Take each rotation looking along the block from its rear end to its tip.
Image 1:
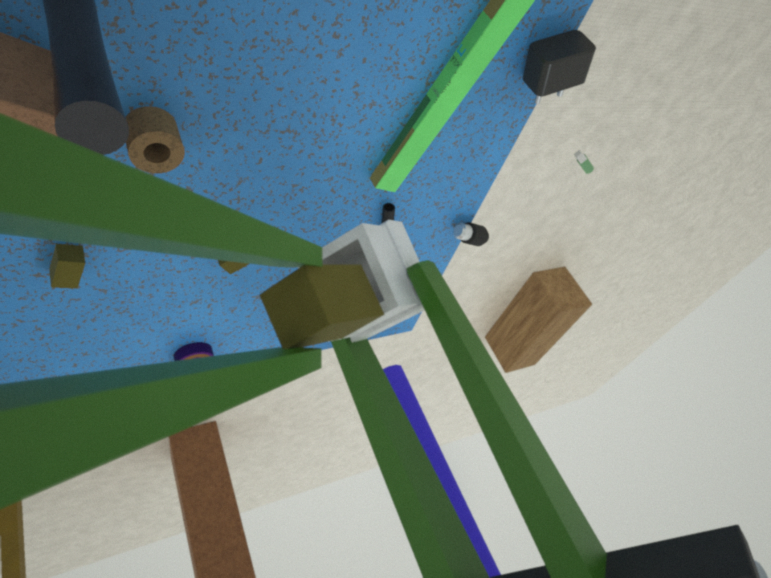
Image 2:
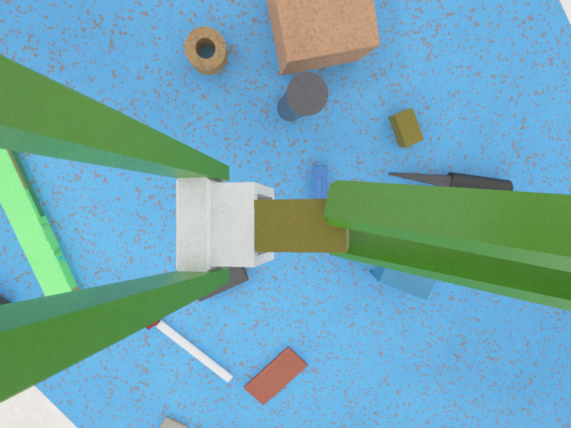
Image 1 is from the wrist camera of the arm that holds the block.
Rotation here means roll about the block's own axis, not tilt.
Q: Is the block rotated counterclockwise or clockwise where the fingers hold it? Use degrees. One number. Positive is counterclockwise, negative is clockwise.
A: 27
